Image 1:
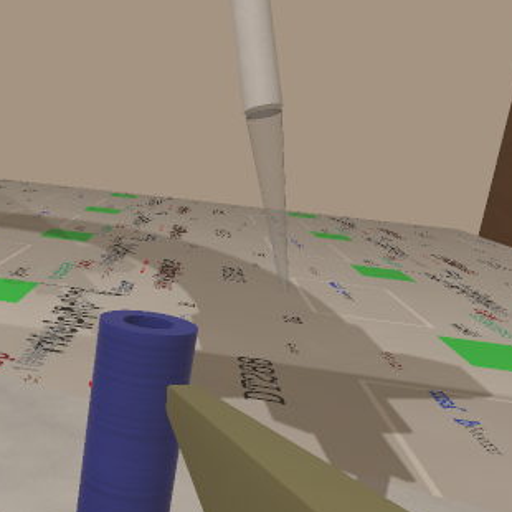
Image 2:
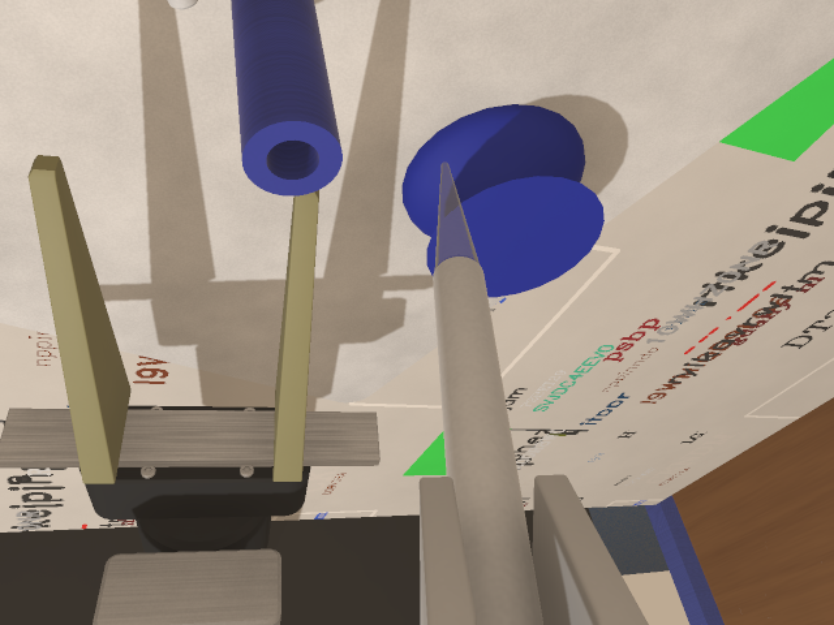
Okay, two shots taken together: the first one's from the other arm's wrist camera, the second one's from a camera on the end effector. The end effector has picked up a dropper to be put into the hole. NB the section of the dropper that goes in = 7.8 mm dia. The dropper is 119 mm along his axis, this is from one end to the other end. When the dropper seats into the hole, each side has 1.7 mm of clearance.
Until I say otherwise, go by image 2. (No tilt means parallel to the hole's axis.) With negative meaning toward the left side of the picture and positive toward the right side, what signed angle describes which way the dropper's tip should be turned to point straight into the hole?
-7.1°
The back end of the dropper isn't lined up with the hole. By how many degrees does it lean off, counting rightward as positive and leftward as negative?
-7.1°
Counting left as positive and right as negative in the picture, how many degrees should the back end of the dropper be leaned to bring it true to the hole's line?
-7.1°
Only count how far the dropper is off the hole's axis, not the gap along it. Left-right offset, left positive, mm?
-31.0 mm
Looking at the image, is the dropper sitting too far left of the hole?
No
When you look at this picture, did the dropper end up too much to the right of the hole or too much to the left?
right
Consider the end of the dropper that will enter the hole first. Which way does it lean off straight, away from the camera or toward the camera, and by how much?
Away from the camera, 18.4°
